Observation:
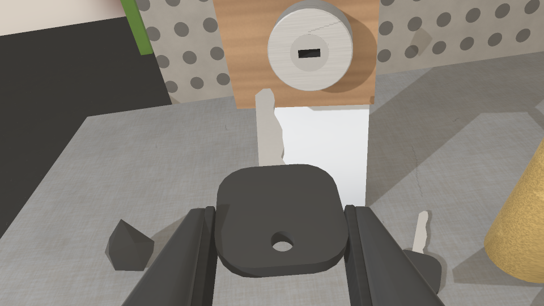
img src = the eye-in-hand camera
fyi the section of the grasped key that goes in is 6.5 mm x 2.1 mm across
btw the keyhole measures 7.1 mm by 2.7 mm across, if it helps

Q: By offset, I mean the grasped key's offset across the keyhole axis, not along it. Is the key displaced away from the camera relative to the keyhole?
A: Yes

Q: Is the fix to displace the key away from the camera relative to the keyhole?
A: No

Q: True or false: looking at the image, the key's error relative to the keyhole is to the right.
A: False

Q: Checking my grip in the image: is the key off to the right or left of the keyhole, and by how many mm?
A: Left, 9.0 mm

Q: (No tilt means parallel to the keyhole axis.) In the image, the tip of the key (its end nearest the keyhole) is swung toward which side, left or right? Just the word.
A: left

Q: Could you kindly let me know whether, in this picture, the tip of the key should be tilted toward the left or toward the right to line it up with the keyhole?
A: The tip should be tilted toward the right.

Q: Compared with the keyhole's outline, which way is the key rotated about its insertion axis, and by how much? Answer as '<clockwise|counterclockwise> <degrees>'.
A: clockwise 6

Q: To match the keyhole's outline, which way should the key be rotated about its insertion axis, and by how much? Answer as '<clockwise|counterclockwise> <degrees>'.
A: counterclockwise 6

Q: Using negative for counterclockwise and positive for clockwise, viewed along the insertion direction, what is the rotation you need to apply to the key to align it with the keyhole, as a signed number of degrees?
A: -6°
